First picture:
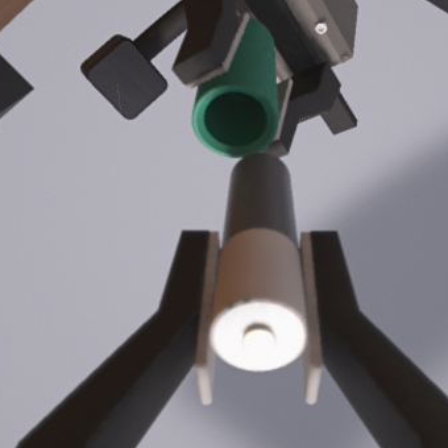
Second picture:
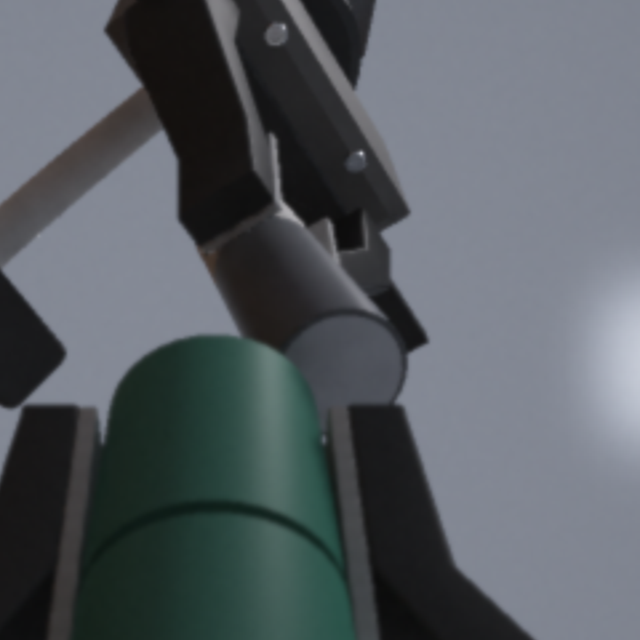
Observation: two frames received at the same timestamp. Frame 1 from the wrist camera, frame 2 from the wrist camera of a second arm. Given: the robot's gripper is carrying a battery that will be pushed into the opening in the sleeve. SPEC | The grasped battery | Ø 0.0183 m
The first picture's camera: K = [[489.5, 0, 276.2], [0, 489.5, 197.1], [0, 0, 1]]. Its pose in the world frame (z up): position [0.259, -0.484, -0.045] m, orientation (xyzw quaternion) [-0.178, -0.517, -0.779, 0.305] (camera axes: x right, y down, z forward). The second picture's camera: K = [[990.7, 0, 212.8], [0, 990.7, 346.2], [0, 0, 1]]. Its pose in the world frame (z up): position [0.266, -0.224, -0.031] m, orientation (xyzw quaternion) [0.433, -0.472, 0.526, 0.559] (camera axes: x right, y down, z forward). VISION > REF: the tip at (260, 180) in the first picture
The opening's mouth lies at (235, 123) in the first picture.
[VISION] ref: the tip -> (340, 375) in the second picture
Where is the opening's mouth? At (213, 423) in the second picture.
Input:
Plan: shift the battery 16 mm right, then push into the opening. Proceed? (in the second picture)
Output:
Not yet. That move goes the wrong way. Swing the battery's tail end 11° right and 5° towards the camera, pivoting on its tip. Move the battery 16 mm left. Then slide it straight in.

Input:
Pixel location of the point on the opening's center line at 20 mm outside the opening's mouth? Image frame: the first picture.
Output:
(232, 163)

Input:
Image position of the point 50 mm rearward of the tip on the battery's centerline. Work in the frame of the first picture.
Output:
(259, 285)

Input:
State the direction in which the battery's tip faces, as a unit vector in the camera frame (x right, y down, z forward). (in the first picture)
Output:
[-0.03, -0.48, 0.88]

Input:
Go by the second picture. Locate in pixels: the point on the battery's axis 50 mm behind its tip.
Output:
(258, 253)

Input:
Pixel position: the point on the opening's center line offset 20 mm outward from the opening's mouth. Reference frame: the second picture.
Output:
(213, 342)

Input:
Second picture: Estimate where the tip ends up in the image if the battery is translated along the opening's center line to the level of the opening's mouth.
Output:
(348, 411)

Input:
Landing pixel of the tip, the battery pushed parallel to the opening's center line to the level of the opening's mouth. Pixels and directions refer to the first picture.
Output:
(260, 163)
